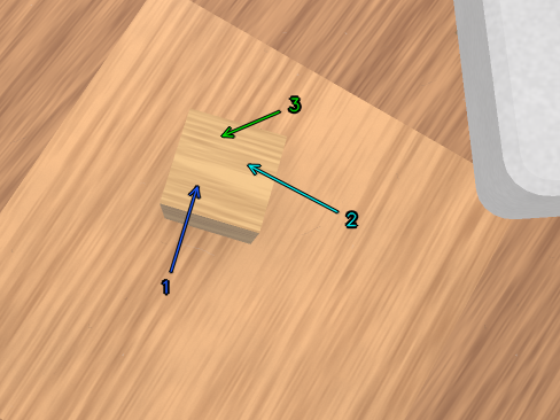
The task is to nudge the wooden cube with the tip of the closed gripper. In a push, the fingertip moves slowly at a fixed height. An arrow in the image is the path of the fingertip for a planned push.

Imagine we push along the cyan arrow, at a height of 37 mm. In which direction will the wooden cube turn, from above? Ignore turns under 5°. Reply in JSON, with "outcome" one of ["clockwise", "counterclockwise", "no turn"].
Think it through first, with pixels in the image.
The push goes from [337, 211] to [249, 165].
In the image, it goes mostly left.
The center of mass is at [221, 180].
The push's line passes above the center of mass.
Pushing left, above the center of mass, turns it counterclockwise.
Answer: {"outcome": "counterclockwise"}
